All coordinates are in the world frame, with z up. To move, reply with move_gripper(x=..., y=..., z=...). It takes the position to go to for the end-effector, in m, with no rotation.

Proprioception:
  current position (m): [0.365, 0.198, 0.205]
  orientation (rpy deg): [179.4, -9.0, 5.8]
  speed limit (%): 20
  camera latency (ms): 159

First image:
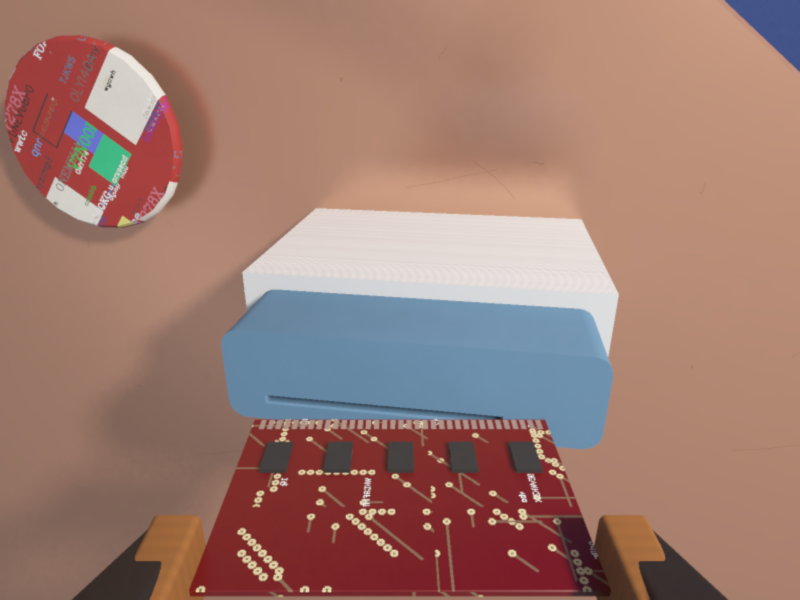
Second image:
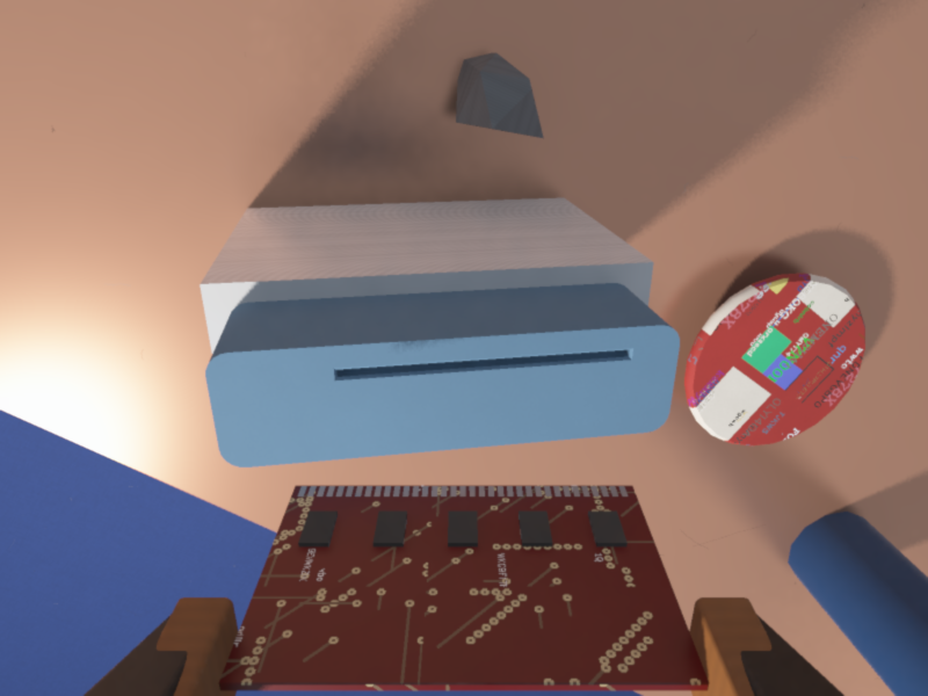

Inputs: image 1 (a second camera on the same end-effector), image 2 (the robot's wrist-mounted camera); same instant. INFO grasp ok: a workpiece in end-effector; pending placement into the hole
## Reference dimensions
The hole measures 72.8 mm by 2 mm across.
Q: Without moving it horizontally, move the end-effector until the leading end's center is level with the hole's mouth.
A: move_gripper(x=0.365, y=0.198, z=0.178)

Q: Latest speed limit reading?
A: 20%
